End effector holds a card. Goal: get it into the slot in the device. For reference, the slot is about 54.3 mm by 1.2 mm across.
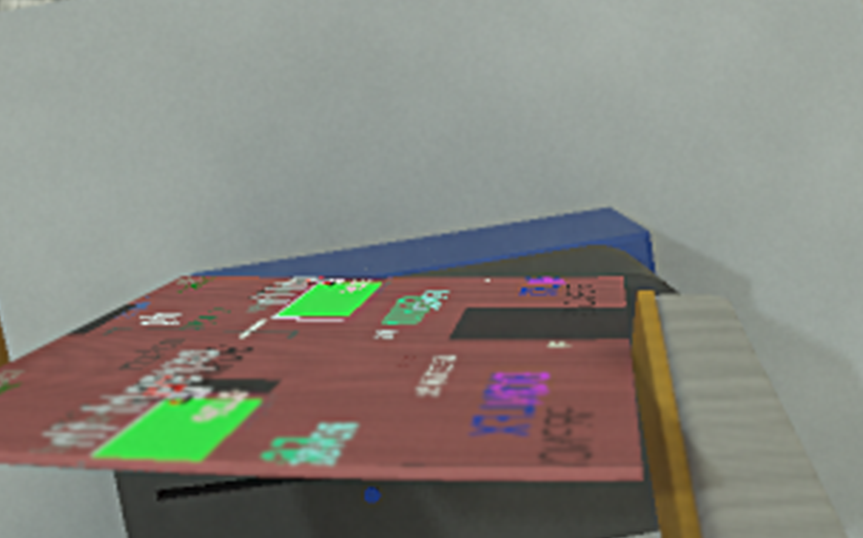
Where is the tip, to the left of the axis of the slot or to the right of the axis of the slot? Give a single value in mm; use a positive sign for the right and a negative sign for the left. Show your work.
Tip at (398, 280), slot at (367, 466)
Gap along the axis ≈ 4.7 mm
Pushed straight in, it lands at (399, 276)
Its miss has a component of 33.7 px to the right
Scale that way ≈ 8.01 px/mm
Offset = 33.7 / 8.01 = 4.2 mm
Answer: 4.2
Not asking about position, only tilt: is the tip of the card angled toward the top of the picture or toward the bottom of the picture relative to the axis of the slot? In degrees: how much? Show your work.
Tip at (398, 280)
50 mm back along its center line: (321, 361)
If it were straight, that would be at (386, 350)
The difference has a component of 11.7 px toward the bottom of the picture
At about 11.21 px/mm, that's 11.7 / 11.21 = 1.0 mm
Its rear end leans asin(1.0 / 50) = 1° that way, so its tip points toward the top of the picture
Answer: 1° up
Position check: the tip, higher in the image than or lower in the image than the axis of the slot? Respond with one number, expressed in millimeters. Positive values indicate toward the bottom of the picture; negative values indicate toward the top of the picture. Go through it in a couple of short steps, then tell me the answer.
Tip at (398, 280), slot at (367, 466)
Gap along the axis ≈ 4.7 mm
Pushed straight in, it lands at (399, 276)
Its miss has a component of 190.8 px toward the top of the picture
Scale that way ≈ 7.85 px/mm
Offset = 190.8 / 7.85 = 24.3 mm
Answer: -24.3
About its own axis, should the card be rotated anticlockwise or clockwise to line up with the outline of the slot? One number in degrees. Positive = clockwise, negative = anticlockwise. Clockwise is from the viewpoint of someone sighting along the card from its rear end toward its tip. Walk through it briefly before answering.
Across its tip, its midline runs from (193, 279) to (611, 280)
Matched to the slot, that would run from (196, 308) to (609, 249)
So it's rolled about 8° clockwise
Answer: -8
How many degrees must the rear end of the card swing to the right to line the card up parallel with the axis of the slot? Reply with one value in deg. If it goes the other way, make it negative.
7
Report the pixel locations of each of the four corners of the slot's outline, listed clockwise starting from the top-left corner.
(165, 490), (570, 429), (572, 438), (167, 499)
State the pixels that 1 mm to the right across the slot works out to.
7.9
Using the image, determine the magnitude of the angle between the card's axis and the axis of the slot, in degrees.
7
